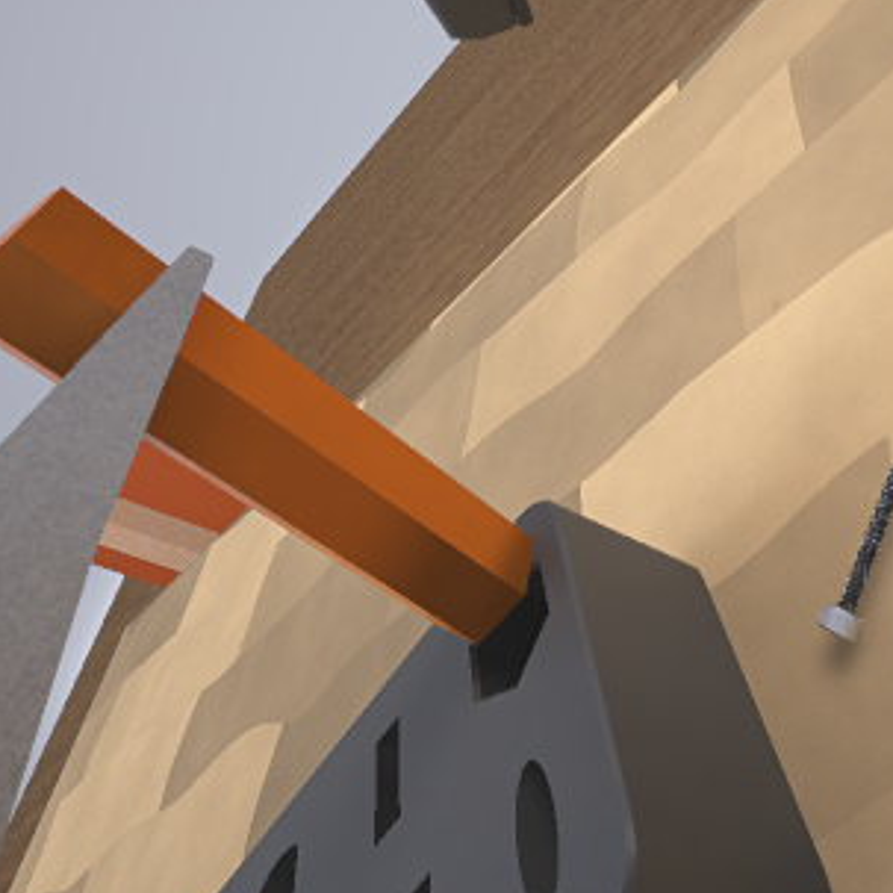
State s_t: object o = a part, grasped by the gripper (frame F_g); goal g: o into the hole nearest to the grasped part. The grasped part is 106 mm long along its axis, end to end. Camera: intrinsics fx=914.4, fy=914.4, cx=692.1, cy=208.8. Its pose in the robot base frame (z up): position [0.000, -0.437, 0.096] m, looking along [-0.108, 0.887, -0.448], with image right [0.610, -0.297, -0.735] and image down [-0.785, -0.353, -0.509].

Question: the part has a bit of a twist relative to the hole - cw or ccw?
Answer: cw

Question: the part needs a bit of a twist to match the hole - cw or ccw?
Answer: ccw

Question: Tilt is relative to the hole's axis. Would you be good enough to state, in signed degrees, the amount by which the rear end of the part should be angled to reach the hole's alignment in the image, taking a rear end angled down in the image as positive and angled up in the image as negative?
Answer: +10°

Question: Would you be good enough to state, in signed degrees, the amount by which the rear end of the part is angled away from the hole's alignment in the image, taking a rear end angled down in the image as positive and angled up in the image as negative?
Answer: -10°

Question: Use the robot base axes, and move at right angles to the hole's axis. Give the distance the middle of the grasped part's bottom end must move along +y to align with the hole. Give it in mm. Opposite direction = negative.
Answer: -10.8

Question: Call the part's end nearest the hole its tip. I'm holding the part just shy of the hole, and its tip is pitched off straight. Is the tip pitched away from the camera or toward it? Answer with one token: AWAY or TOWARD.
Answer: AWAY

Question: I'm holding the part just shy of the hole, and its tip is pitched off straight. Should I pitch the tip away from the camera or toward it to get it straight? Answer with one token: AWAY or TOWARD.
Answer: TOWARD

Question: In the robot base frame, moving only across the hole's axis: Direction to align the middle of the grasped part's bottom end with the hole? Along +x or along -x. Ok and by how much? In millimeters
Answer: -x, 0.2 mm

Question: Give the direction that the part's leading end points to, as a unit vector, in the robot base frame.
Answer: [-0.22, 0.01, -0.98]

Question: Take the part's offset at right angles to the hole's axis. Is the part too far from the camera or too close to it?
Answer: Too far from the camera, by 8.6 mm.

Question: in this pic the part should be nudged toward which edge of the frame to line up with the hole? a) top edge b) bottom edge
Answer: b

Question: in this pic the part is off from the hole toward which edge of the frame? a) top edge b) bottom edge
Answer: a

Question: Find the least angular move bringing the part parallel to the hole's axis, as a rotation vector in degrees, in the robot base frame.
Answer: [0, -13, 0]

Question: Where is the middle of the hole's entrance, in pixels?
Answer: [507, 630]

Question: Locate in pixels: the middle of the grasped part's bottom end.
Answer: [490, 584]

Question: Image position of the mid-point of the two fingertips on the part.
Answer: [162, 305]

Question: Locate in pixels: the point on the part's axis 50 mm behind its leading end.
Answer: [294, 449]

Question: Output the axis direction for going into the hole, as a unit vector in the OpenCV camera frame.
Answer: [0.73, 0.51, 0.45]

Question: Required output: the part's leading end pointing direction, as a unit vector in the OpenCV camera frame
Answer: [0.58, 0.66, 0.47]

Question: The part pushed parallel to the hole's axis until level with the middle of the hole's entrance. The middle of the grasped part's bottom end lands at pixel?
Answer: [501, 589]
